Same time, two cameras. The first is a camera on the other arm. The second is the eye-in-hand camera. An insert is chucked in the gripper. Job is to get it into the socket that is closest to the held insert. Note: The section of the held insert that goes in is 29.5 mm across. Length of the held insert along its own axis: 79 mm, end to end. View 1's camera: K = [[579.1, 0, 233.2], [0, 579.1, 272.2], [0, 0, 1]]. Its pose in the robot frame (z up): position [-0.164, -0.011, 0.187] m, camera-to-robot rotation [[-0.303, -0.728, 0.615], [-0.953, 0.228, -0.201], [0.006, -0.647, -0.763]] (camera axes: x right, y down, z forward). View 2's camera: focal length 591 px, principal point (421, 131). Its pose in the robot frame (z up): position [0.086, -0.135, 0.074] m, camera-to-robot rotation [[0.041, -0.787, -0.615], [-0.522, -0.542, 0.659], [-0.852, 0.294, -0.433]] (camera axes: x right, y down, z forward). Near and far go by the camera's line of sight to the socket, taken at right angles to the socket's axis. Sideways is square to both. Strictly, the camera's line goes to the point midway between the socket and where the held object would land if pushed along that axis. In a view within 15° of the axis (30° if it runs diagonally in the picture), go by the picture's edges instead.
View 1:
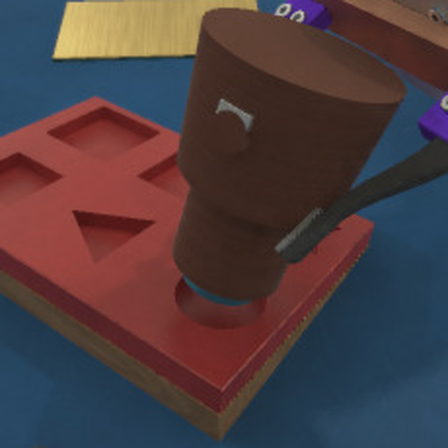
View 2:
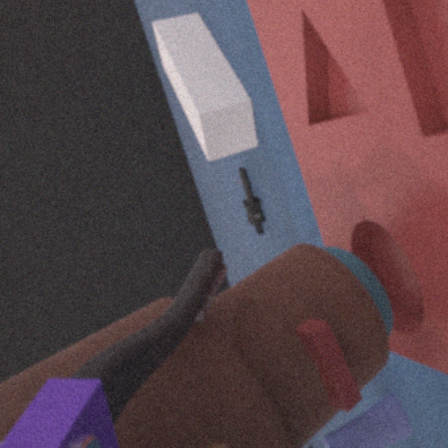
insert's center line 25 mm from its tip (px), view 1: (243, 218)
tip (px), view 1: (221, 277)
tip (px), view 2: (353, 293)
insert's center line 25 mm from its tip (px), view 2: (277, 354)
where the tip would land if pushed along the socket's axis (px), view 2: (382, 277)
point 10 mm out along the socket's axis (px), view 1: (223, 273)
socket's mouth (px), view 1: (221, 294)
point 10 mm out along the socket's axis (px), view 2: (353, 293)
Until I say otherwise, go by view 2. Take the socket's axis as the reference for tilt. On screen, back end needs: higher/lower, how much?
Higher, 10°
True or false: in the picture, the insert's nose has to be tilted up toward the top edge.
False
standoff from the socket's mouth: 10 mm
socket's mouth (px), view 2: (384, 277)
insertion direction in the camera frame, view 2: [0.77, -0.28, 0.57]
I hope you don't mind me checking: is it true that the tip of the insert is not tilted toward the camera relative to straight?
Yes
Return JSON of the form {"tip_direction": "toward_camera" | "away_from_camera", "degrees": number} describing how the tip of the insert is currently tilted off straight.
{"tip_direction": "away_from_camera", "degrees": 7}
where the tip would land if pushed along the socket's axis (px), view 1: (219, 297)
